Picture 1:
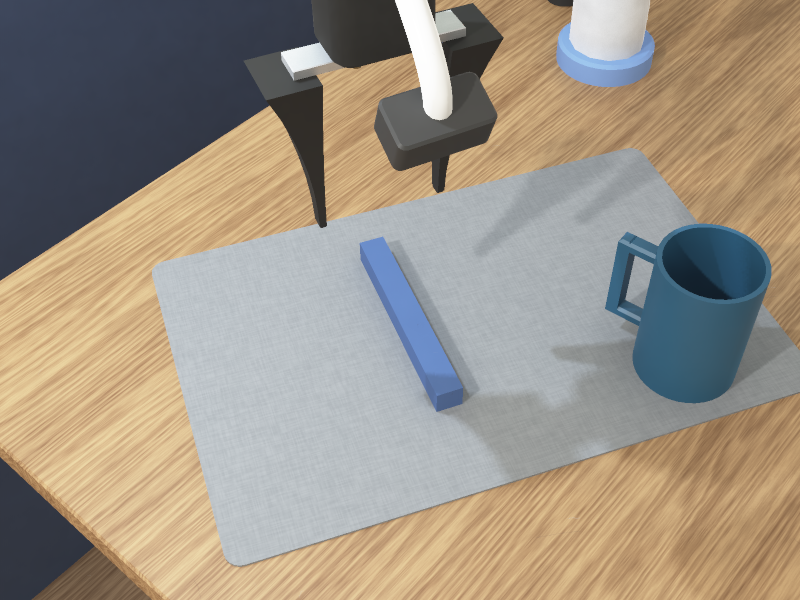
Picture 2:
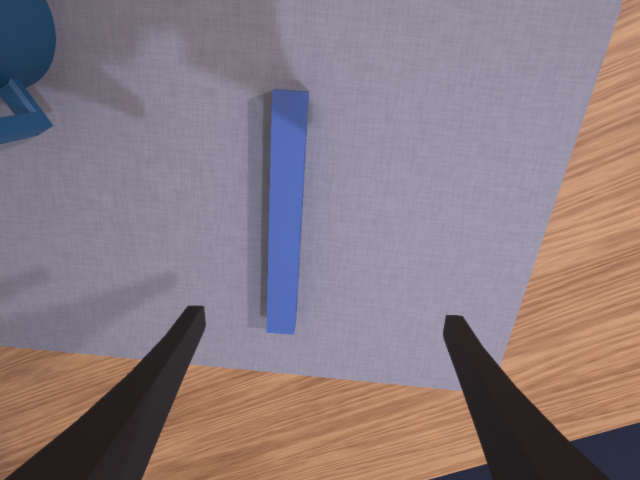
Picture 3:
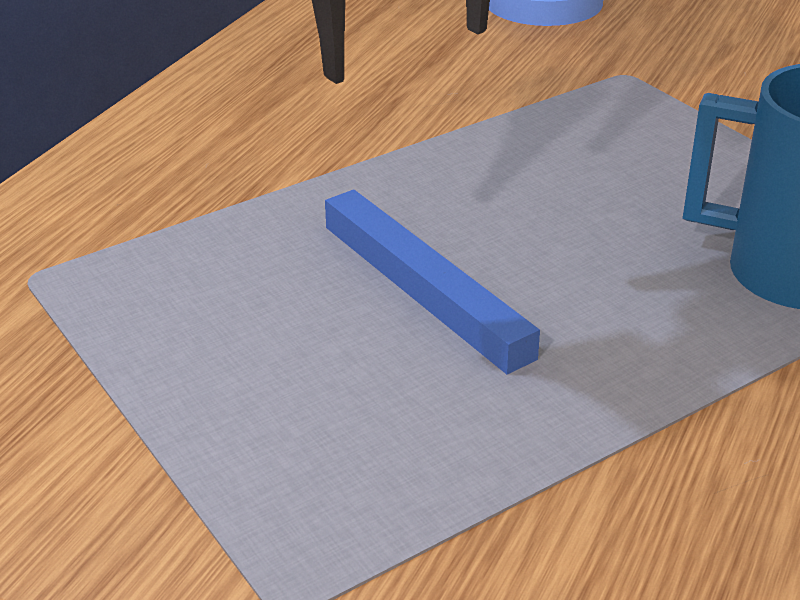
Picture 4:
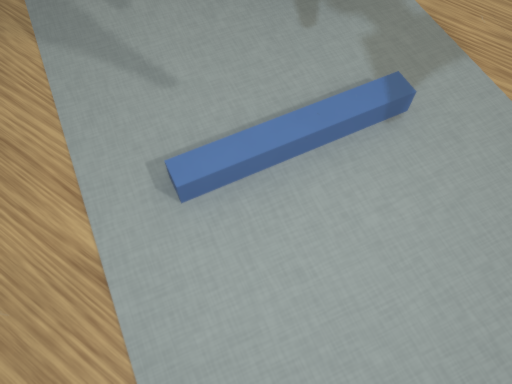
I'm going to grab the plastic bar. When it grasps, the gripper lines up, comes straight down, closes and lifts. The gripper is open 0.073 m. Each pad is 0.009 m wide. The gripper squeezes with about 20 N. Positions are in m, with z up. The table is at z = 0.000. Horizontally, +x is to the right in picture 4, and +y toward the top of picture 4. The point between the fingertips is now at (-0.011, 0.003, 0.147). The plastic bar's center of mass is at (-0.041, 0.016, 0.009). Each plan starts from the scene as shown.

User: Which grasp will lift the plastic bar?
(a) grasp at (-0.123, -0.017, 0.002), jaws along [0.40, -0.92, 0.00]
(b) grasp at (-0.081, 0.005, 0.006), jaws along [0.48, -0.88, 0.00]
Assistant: (b)

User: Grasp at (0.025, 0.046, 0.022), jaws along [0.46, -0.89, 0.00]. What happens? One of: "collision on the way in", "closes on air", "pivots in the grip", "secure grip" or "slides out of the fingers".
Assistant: closes on air

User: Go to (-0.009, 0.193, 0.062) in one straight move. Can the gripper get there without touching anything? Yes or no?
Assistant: No
